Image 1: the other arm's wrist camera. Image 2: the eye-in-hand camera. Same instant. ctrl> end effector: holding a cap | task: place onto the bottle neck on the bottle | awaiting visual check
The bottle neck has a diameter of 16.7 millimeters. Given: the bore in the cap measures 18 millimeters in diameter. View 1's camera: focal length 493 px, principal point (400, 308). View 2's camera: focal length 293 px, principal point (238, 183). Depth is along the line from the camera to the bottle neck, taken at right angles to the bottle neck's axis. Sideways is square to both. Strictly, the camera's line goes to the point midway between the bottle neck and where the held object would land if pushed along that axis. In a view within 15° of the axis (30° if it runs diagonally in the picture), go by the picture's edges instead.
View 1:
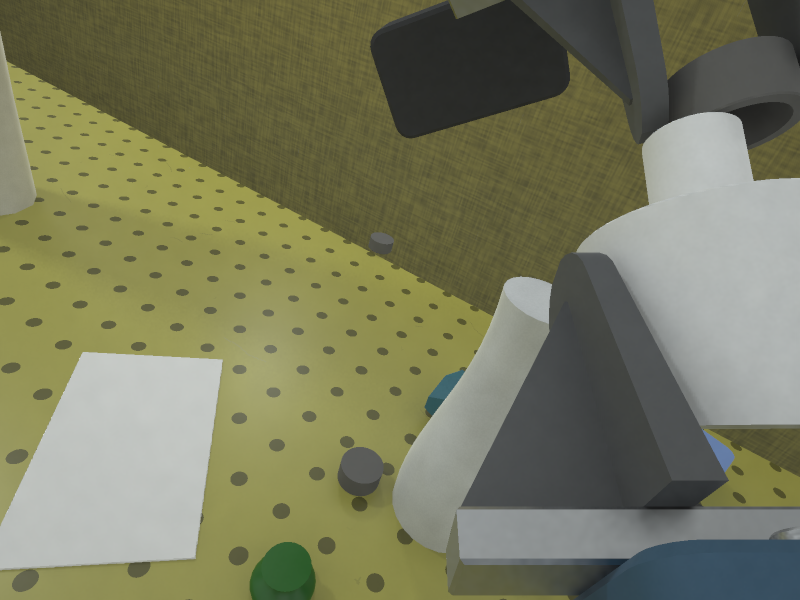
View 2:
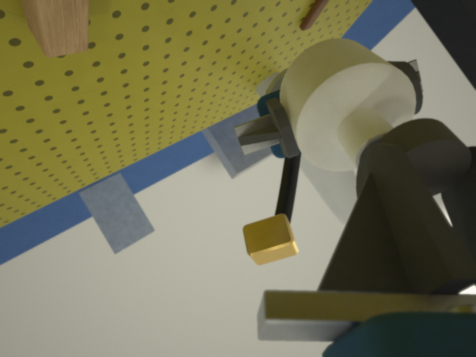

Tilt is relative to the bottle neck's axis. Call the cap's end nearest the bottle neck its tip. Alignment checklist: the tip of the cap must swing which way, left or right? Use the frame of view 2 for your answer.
left
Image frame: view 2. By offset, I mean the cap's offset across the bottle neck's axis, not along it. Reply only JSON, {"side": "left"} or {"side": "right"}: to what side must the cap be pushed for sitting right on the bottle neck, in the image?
{"side": "left"}
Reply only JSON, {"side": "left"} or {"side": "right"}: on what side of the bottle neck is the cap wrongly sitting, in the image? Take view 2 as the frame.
{"side": "right"}
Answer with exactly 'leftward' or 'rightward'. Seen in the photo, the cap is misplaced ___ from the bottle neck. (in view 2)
rightward
